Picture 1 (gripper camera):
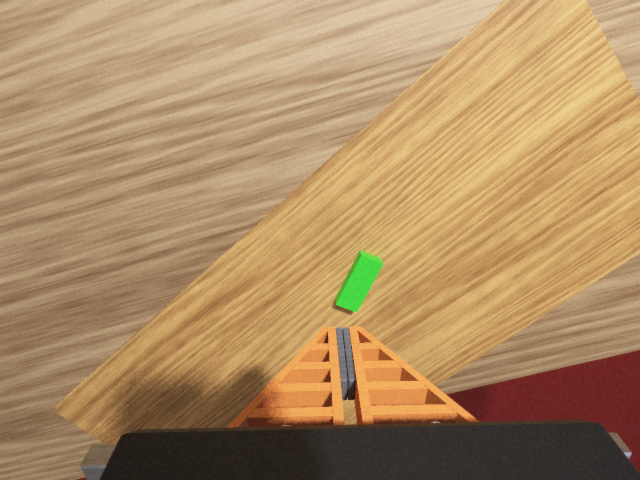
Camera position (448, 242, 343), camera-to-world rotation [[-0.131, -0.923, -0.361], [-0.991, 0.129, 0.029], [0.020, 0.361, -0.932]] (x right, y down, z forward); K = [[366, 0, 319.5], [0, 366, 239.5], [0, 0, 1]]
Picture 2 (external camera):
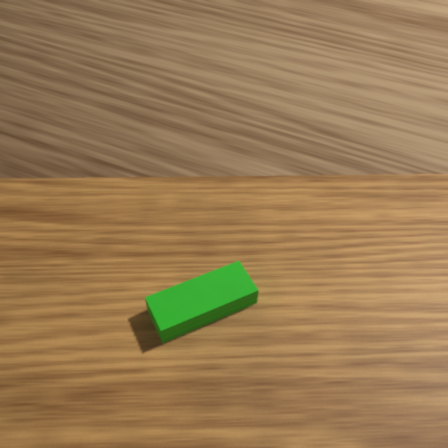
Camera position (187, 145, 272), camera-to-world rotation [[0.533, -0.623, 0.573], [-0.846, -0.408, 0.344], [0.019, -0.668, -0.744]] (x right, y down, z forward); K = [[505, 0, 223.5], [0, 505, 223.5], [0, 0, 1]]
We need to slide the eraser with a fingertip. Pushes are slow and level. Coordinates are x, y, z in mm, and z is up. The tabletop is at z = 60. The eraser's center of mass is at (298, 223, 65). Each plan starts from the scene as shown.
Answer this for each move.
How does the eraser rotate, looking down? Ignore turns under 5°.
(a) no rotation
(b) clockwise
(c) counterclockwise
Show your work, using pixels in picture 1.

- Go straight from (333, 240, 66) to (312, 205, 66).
Center of mass: (358, 281)
Path: (333, 247) to (377, 265)
Looking along the push, its line passes 21 mm left of the center of mass.
Pushing on the left turns it clockwise.
Answer: b

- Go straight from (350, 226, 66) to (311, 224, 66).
Center of mass: (358, 281)
Path: (348, 224) to (356, 268)
The line of the push goes through the center of mass.
The fingertip meets that side 56° from head-on, so it slides along it, and the force ends up left of the center of mass.
That turns it clockwise.
Answer: b

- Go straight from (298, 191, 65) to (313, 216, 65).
Center of mass: (358, 281)
Path: (395, 276) to (365, 264)
Looking along the push, its line passes 16 mm right of the center of mass.
Pushing on the right turns it counterclockwise.
Answer: c

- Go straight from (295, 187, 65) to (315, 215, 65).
Center of mass: (358, 281)
Path: (400, 279) to (365, 263)
Looking along the push, its line passes 18 mm right of the center of mass.
Pushing on the right turns it counterclockwise.
Answer: c

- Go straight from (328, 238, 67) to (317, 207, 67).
Center of mass: (358, 281)
Path: (336, 252) to (375, 259)
Looking along the push, its line passes 23 mm left of the center of mass.
Pushing on the left turns it clockwise.
Answer: b

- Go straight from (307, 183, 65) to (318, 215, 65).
Center of mass: (358, 281)
Path: (404, 266) to (365, 259)
Looking along the push, its line passes 21 mm right of the center of mass.
Pushing on the right turns it counterclockwise.
Answer: c

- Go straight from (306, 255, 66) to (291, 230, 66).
Center of mass: (358, 281)
Path: (319, 278) to (351, 290)
Looking along the push, its line passes 9 mm right of the center of mass.
Pushing on the right turns it counterclockwise.
Answer: c

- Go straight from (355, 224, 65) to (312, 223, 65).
Center of mass: (358, 281)
Path: (350, 218) to (357, 266)
The line of the push goes through the center of mass.
The fingertip meets that side 58° from head-on, so it slides along it, and the force ends up left of the center of mass.
That turns it clockwise.
Answer: b
